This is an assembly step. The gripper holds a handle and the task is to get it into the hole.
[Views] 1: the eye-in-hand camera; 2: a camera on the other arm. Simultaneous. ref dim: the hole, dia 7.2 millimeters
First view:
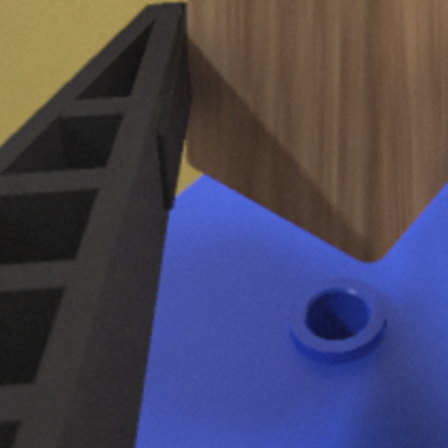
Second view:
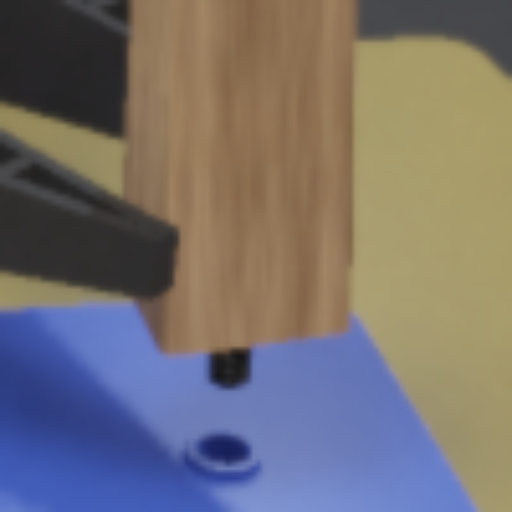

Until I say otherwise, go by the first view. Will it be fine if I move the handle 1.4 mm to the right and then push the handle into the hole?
Not yet. That move goes the wrong way. Tilt the handle's rear end 2 deg to the left and 6 deg away from the viewer, pivoting on its lower end. Move the handle 1.4 mm to the left. Then guide it straight in.
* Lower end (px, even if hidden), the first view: (343, 223)
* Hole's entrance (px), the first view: (337, 313)
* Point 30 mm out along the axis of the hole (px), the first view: (322, 81)
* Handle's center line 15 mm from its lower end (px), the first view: (343, 114)
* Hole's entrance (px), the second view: (223, 448)
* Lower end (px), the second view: (229, 378)
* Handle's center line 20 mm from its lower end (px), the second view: (233, 239)
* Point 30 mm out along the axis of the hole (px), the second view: (253, 252)
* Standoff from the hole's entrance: 11.9 mm
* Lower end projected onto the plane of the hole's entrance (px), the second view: (217, 452)
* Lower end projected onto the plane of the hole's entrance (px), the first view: (349, 312)
